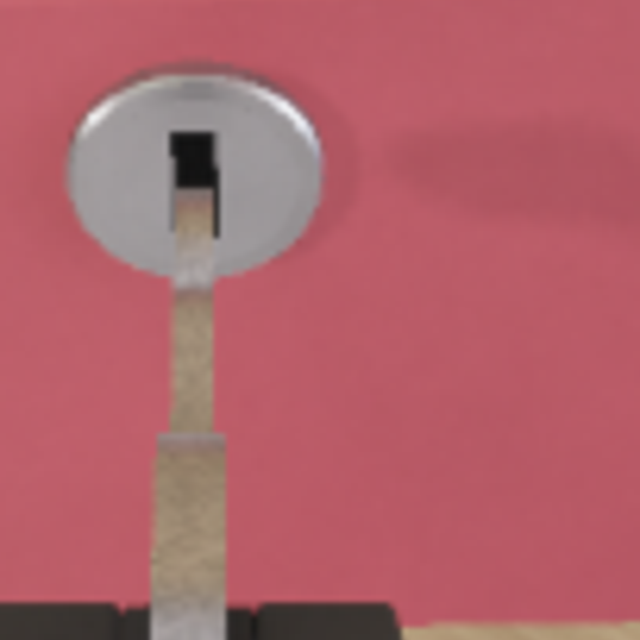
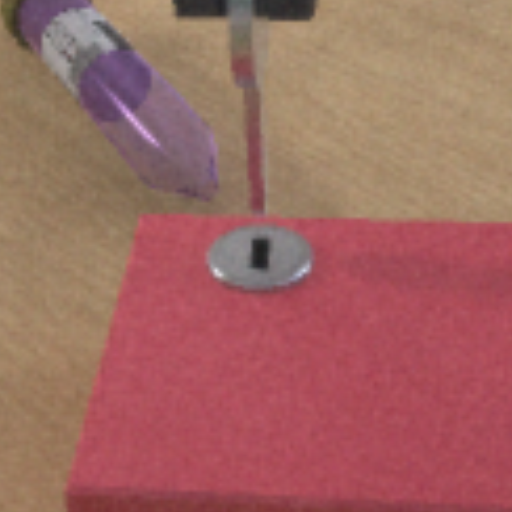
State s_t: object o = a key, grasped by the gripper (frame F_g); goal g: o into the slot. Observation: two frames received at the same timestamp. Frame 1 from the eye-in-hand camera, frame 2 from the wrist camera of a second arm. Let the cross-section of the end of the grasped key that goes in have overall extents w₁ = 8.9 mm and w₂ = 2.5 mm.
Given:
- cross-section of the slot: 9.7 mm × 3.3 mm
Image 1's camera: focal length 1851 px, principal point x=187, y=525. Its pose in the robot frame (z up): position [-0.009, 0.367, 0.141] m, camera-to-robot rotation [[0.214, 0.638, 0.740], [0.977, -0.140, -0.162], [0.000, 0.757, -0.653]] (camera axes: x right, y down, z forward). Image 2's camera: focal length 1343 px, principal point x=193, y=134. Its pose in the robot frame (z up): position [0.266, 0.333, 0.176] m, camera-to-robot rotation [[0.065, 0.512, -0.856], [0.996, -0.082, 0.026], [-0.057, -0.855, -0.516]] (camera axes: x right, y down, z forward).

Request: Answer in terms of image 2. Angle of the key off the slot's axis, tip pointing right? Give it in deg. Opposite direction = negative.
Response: +1
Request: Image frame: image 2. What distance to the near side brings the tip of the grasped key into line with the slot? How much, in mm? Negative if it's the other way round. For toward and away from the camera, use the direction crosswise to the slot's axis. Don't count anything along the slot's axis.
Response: +4
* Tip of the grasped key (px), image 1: x=195, y=202
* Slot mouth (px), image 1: x=195, y=185
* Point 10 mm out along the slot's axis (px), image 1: x=195, y=278
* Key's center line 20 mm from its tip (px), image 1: x=192, y=413
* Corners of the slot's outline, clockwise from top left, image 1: x=169, y=131, x=217, y=130, x=219, y=237, x=174, y=237
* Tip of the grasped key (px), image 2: x=261, y=211
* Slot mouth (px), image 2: x=260, y=253
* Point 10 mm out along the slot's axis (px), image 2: x=258, y=206
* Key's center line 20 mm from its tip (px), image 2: x=256, y=113
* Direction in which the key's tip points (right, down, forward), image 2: [0.07, 0.85, 0.52]
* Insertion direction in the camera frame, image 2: [0.06, 0.85, 0.52]
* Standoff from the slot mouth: 6 mm
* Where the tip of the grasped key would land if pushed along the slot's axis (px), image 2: x=262, y=241
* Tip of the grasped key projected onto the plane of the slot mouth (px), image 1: x=195, y=144
